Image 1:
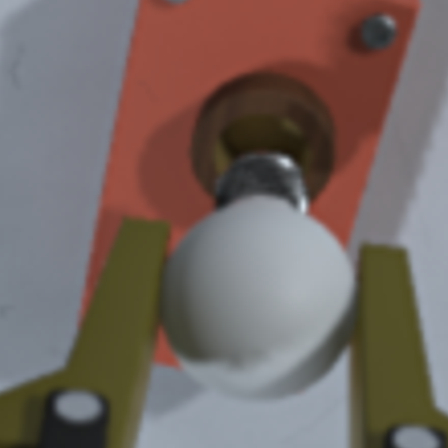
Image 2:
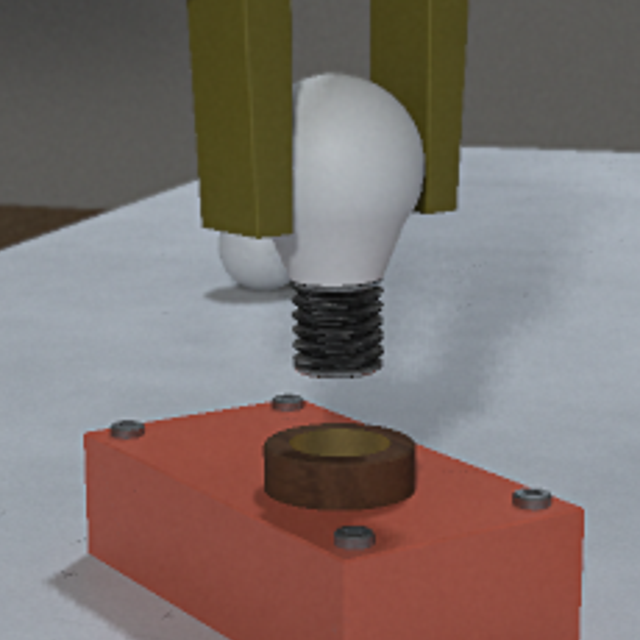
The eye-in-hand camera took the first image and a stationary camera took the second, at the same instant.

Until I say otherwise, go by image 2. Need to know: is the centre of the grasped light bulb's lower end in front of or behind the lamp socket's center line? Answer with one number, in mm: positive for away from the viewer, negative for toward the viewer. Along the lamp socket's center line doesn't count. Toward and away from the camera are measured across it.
-0.7
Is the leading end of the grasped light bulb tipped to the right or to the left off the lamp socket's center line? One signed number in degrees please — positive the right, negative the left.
1
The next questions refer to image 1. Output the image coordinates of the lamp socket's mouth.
(262, 156)
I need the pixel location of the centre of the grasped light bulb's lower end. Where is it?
(262, 191)
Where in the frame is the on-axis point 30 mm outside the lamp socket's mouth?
(250, 256)
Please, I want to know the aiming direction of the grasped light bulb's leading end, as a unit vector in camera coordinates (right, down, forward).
[-0.04, -0.53, 0.85]
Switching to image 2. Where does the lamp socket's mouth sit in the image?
(339, 442)
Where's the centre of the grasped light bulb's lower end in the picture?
(338, 367)
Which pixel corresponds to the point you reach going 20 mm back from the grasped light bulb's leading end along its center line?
(335, 235)
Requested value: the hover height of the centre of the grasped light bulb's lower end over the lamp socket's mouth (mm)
11.9 mm
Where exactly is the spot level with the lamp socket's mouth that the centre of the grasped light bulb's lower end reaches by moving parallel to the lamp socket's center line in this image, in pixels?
(338, 443)
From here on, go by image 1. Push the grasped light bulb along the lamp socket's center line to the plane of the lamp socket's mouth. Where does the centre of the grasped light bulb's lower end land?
(266, 155)
